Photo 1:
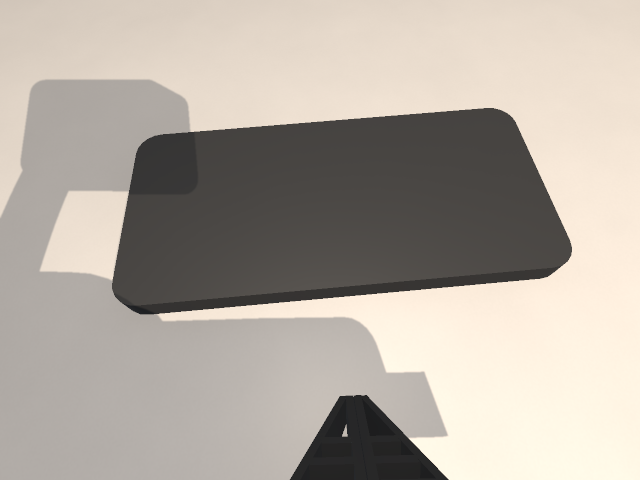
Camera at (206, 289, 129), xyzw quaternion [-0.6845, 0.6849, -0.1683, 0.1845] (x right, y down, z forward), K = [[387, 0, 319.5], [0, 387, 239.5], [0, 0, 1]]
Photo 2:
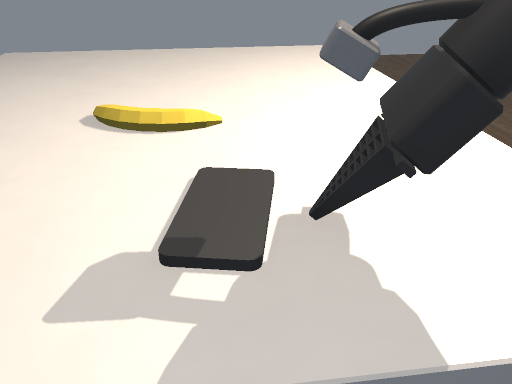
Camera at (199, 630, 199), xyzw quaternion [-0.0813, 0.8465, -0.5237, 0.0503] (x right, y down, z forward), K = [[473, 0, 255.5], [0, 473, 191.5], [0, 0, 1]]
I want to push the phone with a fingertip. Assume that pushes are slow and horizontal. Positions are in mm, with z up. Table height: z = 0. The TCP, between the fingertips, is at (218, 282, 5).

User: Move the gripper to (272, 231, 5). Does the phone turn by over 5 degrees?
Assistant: Yes.

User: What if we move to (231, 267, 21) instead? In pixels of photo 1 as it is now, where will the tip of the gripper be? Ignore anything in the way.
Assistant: (410, 348)

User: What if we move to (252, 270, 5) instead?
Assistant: (385, 298)
